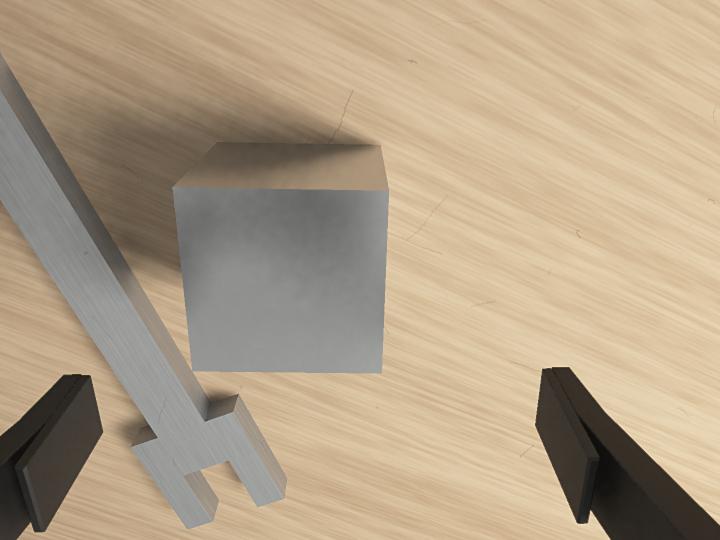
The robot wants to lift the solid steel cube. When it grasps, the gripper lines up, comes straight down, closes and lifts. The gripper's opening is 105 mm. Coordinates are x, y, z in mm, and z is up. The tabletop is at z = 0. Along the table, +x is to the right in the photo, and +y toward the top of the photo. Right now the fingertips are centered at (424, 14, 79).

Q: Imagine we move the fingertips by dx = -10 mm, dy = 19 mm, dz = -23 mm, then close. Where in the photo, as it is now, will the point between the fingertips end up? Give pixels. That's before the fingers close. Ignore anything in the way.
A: (284, 288)

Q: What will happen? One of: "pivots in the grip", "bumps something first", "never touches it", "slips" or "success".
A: never touches it
